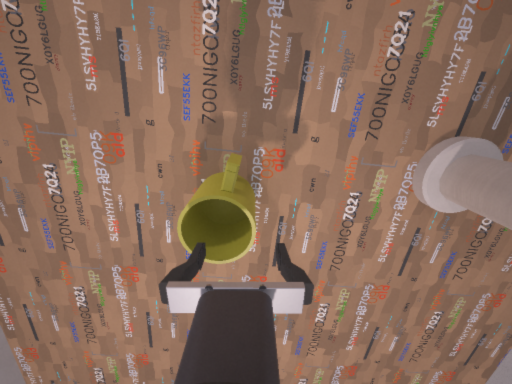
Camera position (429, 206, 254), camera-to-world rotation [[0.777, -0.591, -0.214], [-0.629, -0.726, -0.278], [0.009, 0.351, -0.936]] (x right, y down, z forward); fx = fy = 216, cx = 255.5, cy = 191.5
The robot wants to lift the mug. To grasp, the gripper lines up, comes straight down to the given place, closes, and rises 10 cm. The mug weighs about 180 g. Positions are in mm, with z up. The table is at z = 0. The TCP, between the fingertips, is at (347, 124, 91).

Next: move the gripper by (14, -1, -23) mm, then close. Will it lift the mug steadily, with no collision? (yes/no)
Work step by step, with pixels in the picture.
Open fingertips: (221, 228) and (285, 228)
Their height above the table: 68 mm
Way in: clear.
The fingers overlap it by 9 mm from their tips.
Width at the pads: 4 mm
Once gripped, the pads press on it about 5° from head-on.
Weight: about 180 g
Center of mass: (224, 206), 34 mm horizontally from the middle of where it's gripped
The pads can hold that.
Answer: yes
